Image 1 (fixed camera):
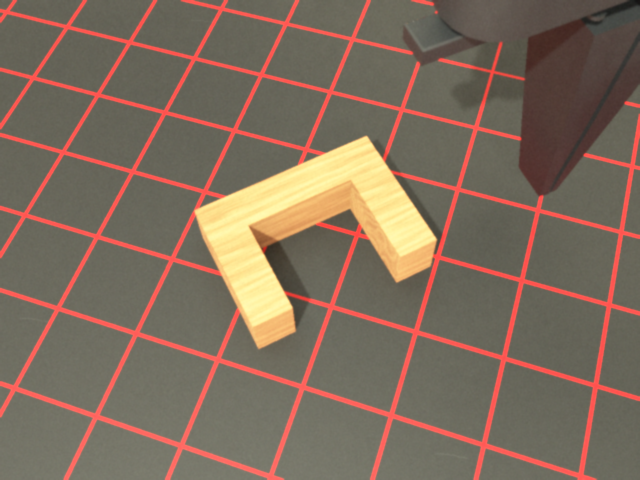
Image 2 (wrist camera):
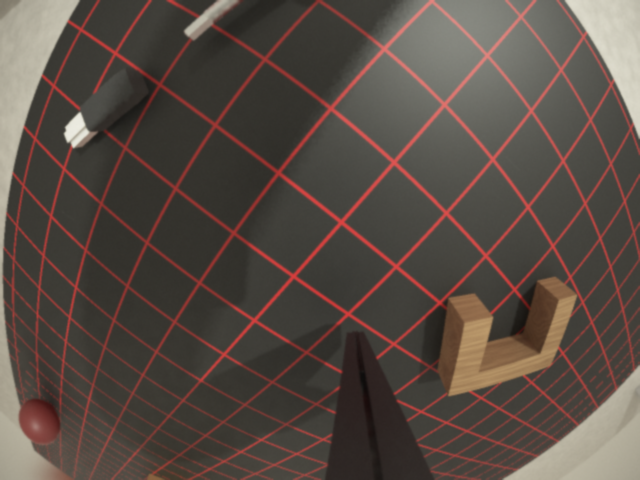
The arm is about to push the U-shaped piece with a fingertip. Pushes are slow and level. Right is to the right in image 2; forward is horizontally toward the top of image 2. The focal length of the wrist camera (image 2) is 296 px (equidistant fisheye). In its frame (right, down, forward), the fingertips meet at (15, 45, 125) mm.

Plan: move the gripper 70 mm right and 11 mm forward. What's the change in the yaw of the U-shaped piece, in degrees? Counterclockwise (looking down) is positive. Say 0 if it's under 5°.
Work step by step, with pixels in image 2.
The push goes from (354, 342) to (499, 314).
In image 2, it goes mostly right.
The center of mass is at (505, 344). Projected to the push's height, it's at (509, 349).
The push's line passes above the center of mass.
Pushing right, above the center of mass, turns it clockwise.
Answer: -19

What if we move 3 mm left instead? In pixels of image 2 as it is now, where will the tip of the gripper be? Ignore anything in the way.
(348, 342)

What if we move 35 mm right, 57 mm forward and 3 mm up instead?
(457, 223)
